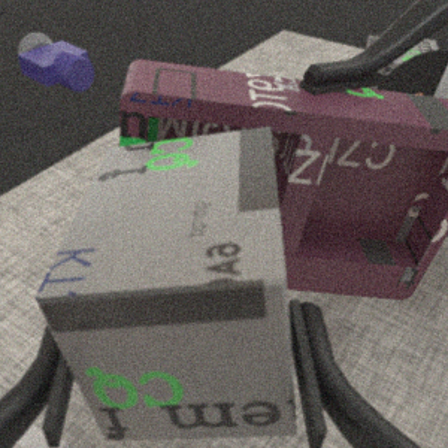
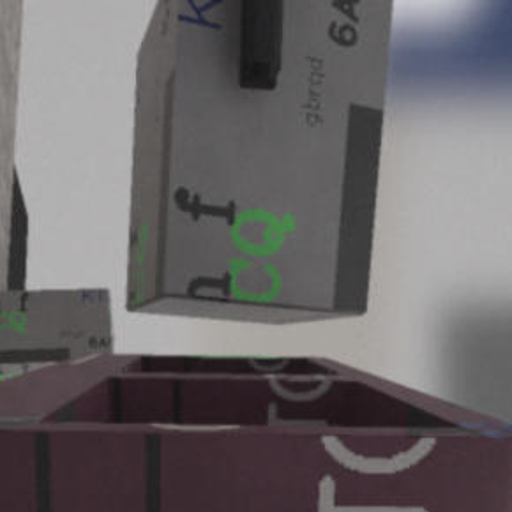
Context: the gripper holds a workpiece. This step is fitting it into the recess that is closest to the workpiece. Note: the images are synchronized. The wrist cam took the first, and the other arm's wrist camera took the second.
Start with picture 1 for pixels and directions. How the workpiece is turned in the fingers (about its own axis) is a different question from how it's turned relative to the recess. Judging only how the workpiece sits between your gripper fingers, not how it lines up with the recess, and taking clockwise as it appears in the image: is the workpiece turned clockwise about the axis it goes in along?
No

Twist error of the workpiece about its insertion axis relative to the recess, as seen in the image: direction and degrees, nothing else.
counterclockwise 17°

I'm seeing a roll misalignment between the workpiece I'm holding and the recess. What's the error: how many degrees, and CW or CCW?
17° CCW

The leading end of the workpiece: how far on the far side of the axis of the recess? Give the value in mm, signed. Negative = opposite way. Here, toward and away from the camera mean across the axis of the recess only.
-2.3

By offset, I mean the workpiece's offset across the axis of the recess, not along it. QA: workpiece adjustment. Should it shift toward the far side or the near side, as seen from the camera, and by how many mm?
Far side, 2.3 mm

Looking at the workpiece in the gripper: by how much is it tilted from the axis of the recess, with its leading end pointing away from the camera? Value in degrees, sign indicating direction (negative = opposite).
3

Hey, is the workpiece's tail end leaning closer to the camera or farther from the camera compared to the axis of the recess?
closer
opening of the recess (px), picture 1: x=213, y=192
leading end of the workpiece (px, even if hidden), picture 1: x=200, y=207
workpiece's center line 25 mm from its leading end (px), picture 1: x=194, y=254
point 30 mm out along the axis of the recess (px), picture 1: x=216, y=248
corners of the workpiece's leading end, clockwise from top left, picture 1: x=112, y=149, x=267, y=128, x=278, y=258, x=147, y=270
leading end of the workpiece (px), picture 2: x=233, y=313
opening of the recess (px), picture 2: x=226, y=364
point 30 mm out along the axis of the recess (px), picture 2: x=229, y=237
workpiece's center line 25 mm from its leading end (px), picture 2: x=240, y=210
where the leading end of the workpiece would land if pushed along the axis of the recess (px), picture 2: x=232, y=362
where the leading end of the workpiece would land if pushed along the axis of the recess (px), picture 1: x=200, y=186
